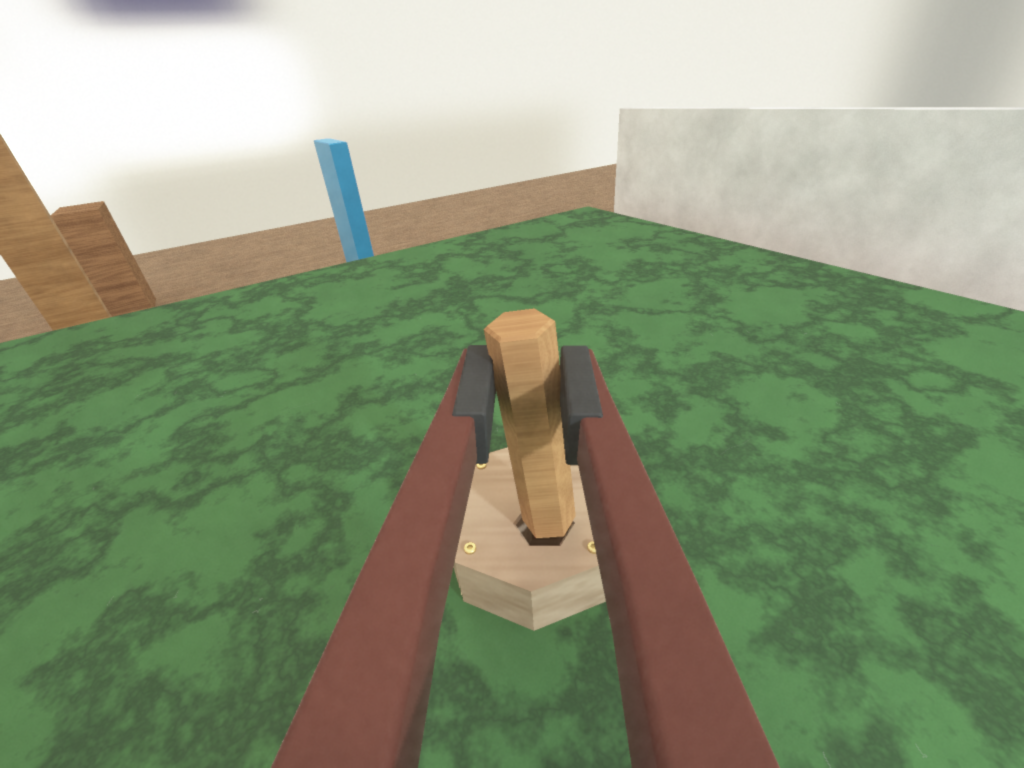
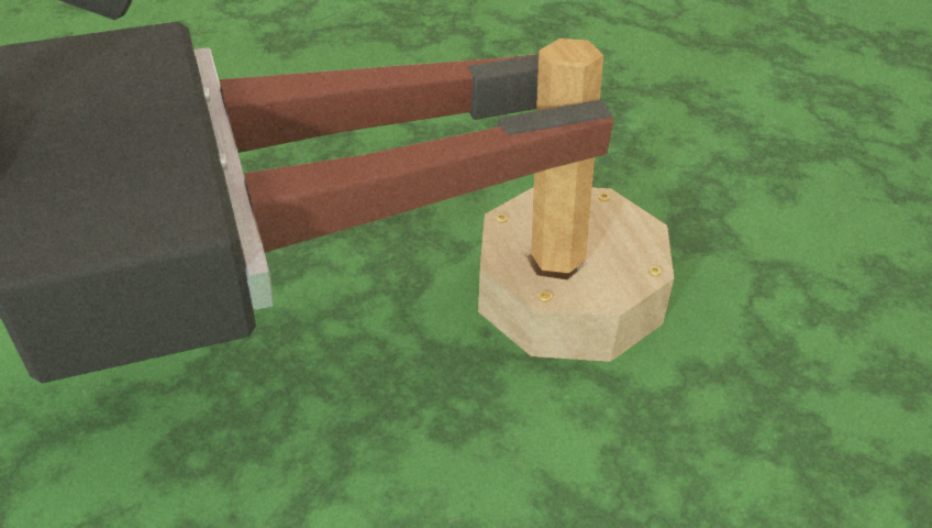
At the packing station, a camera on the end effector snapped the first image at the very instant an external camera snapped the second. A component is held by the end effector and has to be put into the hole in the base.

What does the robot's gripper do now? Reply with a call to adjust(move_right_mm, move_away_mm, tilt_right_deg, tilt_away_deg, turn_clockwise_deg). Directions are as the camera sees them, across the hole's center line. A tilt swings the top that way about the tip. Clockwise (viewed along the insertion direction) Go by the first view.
adjust(-2.3, 0.1, 5, 0, 0)
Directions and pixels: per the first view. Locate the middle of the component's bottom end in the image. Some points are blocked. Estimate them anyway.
(549, 519)
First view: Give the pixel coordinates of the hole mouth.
(543, 523)
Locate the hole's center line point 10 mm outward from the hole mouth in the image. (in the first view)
(543, 506)
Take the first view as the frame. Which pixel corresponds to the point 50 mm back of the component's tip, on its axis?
(534, 424)
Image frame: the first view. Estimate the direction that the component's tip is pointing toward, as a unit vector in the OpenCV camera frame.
[0.15, 0.82, 0.56]
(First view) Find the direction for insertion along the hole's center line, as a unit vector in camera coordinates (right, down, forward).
[0.07, 0.83, 0.56]
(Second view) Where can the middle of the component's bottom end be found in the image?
(558, 258)
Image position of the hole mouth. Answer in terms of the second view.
(555, 258)
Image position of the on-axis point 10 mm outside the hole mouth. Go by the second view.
(557, 240)
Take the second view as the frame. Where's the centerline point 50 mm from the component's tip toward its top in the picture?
(564, 151)
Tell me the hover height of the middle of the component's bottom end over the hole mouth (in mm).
2.3 mm
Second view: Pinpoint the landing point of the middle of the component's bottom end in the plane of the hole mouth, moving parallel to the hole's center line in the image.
(557, 262)
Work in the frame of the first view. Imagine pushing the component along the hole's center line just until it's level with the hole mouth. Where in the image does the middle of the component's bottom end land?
(549, 523)
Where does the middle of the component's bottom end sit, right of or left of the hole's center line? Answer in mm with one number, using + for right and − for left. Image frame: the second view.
0.9
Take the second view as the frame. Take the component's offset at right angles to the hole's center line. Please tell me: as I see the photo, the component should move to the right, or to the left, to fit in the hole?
To the left
